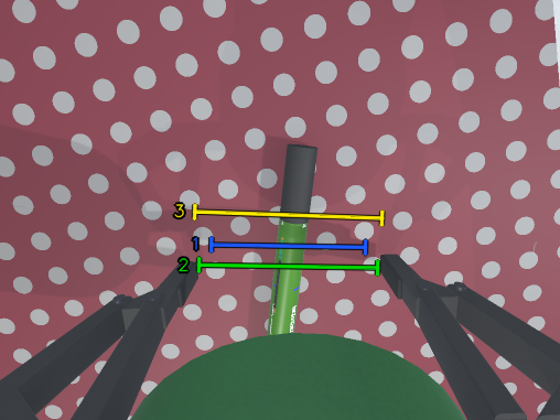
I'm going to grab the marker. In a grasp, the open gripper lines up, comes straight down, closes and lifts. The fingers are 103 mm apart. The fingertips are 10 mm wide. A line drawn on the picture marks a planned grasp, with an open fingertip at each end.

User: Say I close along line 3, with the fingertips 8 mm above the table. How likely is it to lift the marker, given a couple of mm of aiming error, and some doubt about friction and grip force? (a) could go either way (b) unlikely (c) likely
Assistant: c
